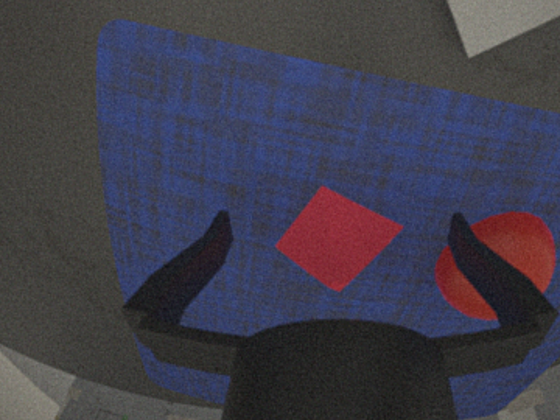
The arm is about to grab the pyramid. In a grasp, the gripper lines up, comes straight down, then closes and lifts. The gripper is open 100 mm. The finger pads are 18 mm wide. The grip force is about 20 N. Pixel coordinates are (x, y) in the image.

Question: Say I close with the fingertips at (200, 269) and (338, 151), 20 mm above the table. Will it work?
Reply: No
